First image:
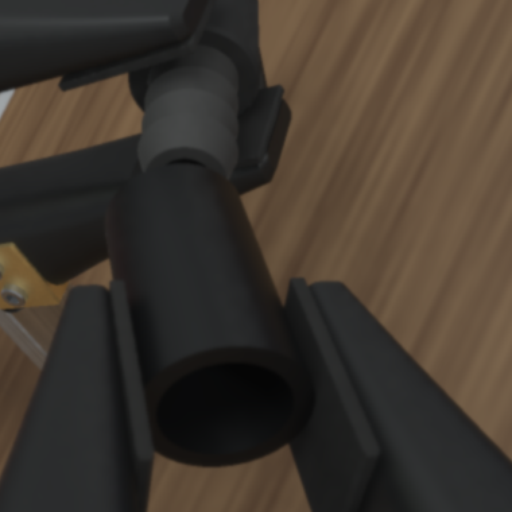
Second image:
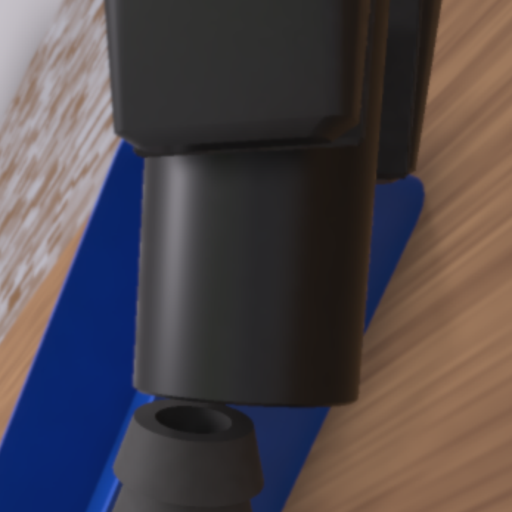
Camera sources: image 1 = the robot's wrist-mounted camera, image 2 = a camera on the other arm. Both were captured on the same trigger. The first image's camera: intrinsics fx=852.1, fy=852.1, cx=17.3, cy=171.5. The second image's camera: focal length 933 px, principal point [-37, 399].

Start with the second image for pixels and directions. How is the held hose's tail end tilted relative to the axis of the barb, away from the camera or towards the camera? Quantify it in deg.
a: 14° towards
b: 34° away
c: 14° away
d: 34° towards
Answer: c
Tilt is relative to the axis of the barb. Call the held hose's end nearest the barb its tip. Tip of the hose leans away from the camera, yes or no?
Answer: No
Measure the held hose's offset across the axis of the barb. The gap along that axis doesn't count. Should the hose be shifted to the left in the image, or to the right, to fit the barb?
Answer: It should be shifted to the left.
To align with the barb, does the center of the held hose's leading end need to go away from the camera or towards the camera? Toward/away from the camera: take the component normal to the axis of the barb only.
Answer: away
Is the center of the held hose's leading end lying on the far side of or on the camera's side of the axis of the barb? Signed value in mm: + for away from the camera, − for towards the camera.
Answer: -2
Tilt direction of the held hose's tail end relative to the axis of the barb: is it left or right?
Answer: left
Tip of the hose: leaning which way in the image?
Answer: Right
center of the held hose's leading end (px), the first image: [173, 219]
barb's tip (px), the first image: [185, 178]
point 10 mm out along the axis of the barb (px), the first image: [181, 232]
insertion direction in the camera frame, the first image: [0.20, -0.64, 0.74]
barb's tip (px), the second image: [193, 419]
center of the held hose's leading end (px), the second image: [242, 394]
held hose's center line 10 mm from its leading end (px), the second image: [249, 272]
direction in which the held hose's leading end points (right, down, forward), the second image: [-0.03, 0.99, 0.12]
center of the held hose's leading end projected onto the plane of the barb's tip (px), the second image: [237, 433]
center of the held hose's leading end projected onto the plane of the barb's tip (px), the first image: [174, 201]
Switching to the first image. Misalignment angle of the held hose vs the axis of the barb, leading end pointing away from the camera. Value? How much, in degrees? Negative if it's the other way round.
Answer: 6
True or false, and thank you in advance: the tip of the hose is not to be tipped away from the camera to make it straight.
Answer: True
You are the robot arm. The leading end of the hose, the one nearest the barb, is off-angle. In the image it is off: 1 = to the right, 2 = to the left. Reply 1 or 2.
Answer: 2
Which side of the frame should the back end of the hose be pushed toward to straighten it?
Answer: Left
